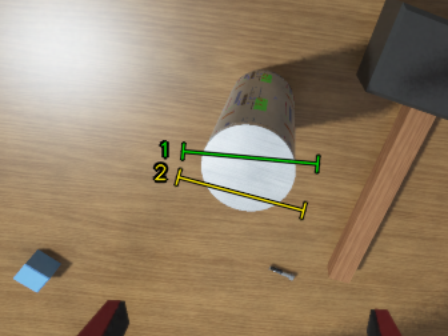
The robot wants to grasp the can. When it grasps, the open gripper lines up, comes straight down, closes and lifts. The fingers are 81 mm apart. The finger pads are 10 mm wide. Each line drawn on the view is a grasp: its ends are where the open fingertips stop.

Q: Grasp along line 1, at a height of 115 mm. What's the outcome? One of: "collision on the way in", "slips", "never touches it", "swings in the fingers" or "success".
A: success
